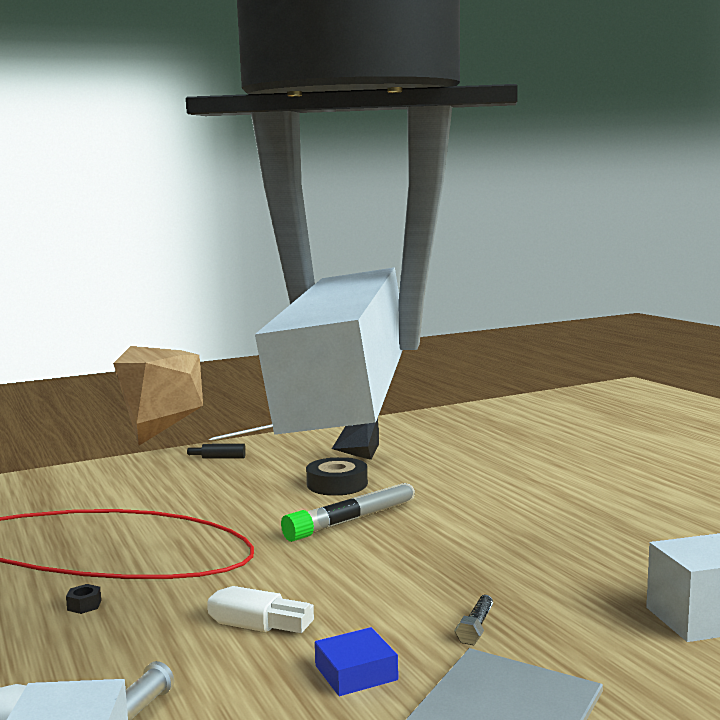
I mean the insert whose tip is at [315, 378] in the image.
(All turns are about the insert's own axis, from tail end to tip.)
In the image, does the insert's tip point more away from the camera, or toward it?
Toward
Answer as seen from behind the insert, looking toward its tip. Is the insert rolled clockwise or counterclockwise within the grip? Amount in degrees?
Clockwise, 8°
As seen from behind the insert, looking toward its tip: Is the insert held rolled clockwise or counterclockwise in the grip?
Clockwise
